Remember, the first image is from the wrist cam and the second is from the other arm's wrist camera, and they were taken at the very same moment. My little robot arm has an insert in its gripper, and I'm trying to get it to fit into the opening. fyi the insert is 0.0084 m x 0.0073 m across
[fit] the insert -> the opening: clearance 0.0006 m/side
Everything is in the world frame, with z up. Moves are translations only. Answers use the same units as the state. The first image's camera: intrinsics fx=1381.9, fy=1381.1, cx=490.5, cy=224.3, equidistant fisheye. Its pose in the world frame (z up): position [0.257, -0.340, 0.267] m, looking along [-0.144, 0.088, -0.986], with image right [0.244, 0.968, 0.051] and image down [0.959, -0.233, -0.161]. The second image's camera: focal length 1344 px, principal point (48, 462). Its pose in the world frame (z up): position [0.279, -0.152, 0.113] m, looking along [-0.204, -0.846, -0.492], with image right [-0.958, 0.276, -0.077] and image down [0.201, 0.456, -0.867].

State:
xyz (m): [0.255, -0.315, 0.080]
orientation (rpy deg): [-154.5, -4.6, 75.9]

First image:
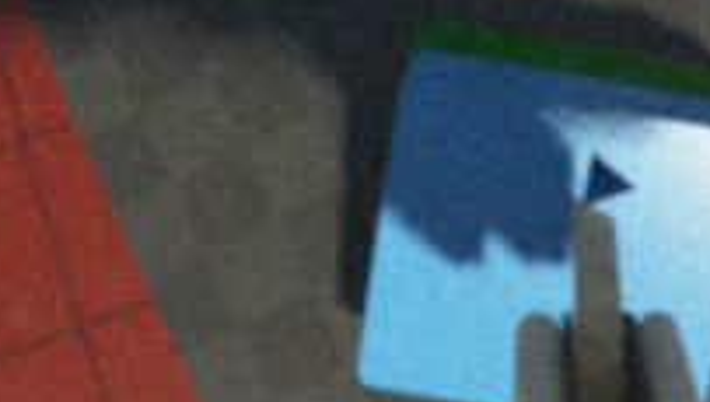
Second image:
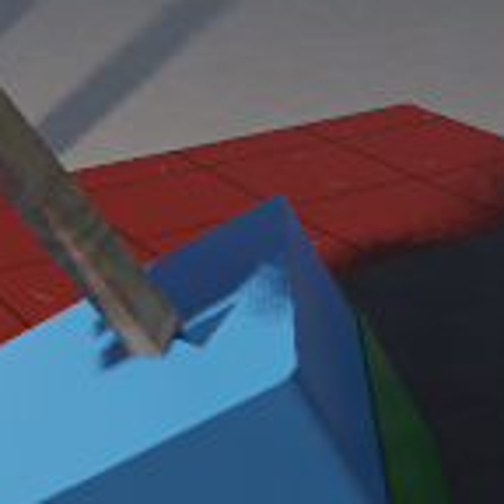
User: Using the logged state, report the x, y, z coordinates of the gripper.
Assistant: [0.255, -0.315, 0.080]
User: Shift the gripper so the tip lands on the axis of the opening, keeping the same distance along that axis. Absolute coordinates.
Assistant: [0.250, -0.311, 0.083]
